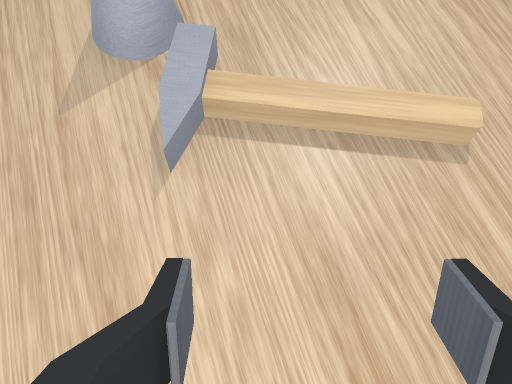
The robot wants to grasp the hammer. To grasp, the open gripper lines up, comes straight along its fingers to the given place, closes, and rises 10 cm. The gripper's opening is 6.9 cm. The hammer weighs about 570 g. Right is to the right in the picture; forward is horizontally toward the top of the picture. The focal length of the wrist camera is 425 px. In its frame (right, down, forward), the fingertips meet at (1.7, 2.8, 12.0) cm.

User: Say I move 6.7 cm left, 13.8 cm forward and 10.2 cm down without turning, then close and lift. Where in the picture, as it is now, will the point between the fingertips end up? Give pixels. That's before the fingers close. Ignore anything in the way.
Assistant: (174, 115)

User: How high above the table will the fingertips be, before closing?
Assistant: 2.5 cm

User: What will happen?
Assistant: It swings in the fingers, since they grip too far from its center of mass.
